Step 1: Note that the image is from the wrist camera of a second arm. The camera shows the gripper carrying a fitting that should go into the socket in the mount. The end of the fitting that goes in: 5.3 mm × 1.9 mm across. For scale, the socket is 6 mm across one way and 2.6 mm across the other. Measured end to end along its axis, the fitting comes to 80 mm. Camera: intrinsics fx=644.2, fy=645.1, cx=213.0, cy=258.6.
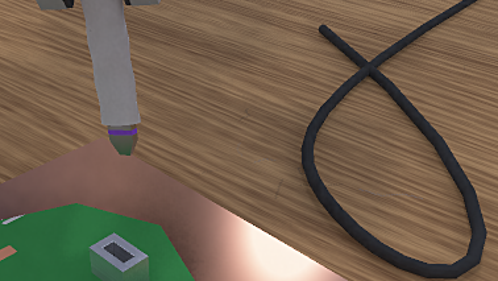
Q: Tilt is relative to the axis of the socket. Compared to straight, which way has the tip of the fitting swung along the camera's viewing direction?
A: Toward the camera

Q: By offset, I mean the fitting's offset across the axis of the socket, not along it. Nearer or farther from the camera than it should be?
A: farther

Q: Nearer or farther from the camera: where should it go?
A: nearer

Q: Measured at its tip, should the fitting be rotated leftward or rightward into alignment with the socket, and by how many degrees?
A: Leftward, 5°

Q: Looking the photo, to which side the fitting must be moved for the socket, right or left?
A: Left

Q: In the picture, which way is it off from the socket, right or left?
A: right

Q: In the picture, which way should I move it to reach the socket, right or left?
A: left
